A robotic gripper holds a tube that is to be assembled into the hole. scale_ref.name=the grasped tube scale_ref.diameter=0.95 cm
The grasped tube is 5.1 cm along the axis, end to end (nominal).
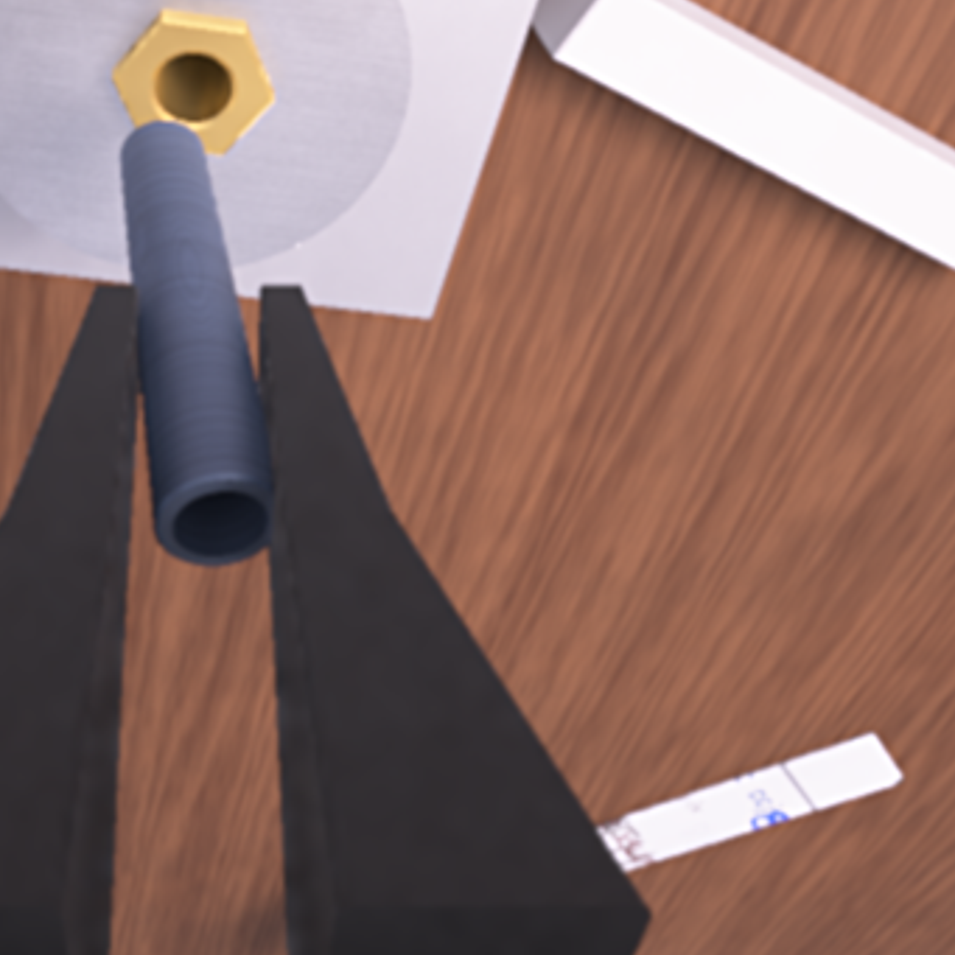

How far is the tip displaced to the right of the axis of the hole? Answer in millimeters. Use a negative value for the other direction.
-3
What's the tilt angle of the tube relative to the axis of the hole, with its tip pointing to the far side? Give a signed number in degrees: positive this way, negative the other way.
0.3
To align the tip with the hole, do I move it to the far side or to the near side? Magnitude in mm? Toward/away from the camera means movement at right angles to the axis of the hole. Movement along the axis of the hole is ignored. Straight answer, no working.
0 mm
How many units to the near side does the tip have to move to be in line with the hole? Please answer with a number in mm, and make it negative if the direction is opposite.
0
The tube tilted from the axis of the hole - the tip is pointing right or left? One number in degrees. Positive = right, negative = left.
-6.2
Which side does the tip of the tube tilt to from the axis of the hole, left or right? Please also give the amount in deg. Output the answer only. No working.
Left, 6.2°
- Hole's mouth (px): (193, 90)
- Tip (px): (162, 157)
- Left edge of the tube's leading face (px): (119, 158)
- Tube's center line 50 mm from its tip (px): (218, 510)
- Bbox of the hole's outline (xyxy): [154, 55, 233, 125]
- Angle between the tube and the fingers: 6.2°
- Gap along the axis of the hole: 17 mm
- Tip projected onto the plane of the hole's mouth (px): (166, 88)
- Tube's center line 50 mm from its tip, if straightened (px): (142, 514)
